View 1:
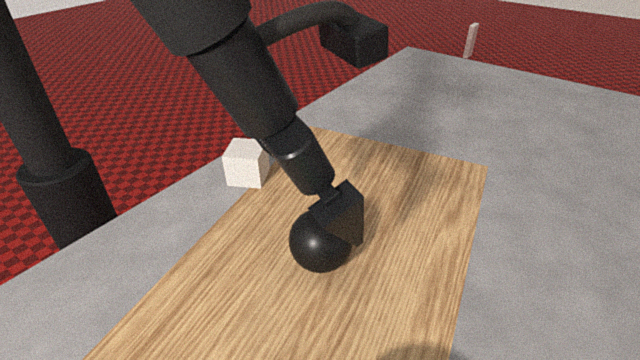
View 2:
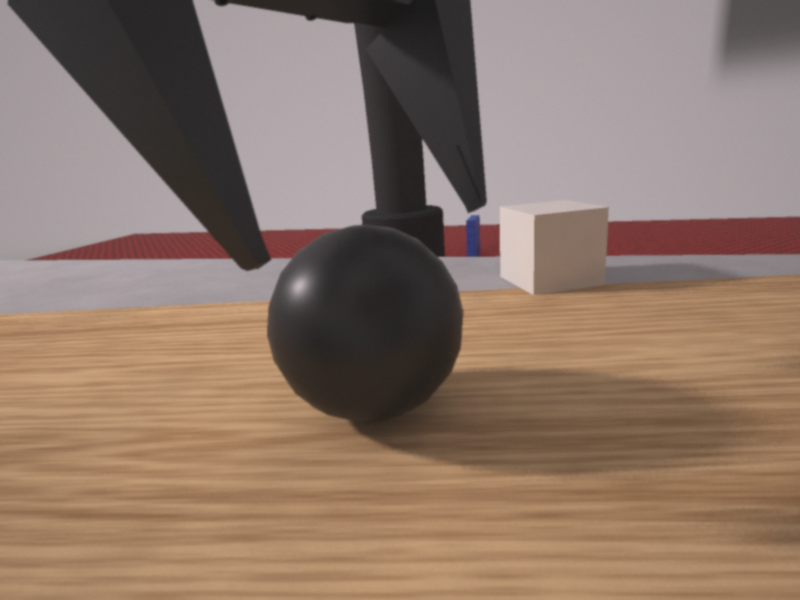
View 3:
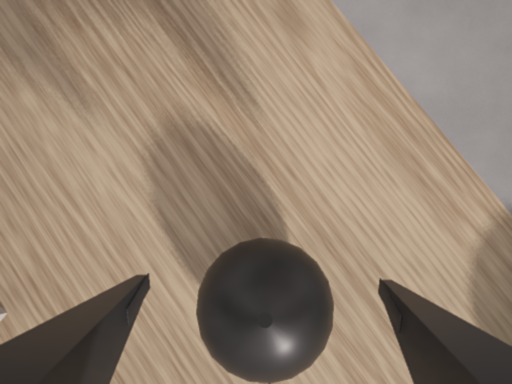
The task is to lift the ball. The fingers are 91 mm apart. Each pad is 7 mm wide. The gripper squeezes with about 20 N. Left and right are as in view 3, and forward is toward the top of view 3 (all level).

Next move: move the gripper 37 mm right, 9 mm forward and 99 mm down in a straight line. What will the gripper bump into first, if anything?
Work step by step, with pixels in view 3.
Path of the gripper's tip: [263, 283] to [319, 255]
Height above the table: 64 mm to -35 mm
After 43 mm, a finger hits the ball at [198, 289].
Answer: The ball
